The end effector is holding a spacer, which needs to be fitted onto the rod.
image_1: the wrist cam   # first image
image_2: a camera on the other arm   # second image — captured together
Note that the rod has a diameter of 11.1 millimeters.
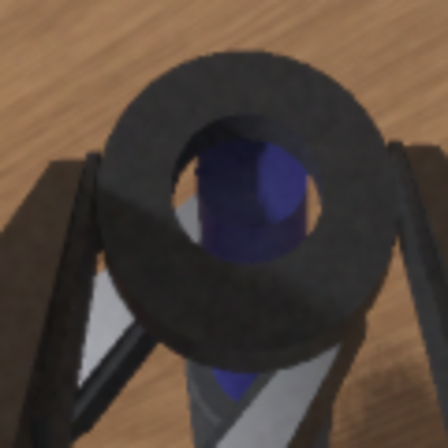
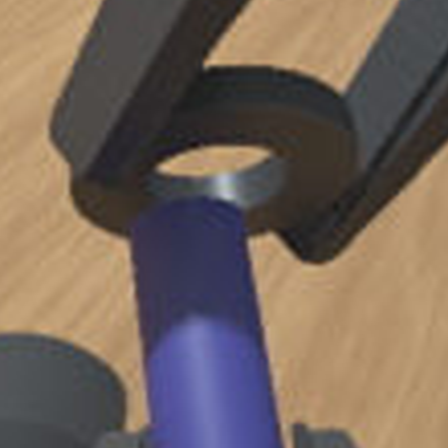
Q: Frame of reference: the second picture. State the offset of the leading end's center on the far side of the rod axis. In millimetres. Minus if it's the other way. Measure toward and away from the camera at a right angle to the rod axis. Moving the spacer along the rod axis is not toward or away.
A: -3.3
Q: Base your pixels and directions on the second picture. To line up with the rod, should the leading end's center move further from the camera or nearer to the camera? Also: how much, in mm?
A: 3.3 mm further
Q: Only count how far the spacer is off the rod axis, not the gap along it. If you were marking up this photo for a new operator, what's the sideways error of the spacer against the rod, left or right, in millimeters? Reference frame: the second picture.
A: Right, 3.5 mm
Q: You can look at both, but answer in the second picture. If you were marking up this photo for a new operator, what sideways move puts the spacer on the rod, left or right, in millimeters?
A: Left, 3.5 mm
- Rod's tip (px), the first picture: (251, 170)
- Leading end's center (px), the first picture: (246, 209)
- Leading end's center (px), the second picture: (216, 182)
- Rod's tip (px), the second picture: (185, 222)
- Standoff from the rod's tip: 1.9 mm
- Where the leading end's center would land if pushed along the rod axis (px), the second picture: (220, 201)
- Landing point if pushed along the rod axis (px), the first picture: (246, 220)
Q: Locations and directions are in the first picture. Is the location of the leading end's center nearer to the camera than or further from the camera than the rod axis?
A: Nearer
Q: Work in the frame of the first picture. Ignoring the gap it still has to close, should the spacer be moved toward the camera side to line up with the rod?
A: No
